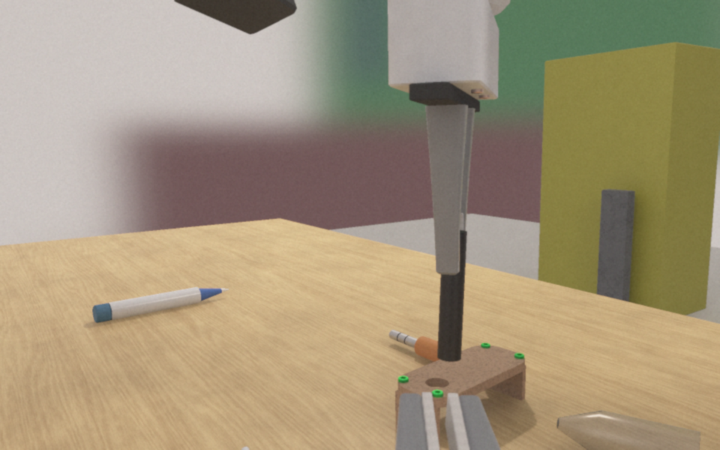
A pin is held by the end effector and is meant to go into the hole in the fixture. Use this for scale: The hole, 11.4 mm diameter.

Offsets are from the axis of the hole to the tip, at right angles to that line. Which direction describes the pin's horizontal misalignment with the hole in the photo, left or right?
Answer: Right
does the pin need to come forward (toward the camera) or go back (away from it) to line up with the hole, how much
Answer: back, 5 mm
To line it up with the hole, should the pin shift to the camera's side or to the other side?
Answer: the other side
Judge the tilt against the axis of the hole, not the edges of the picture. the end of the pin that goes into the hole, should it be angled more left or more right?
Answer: right
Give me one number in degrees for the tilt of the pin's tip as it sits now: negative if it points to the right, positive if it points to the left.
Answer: +2°
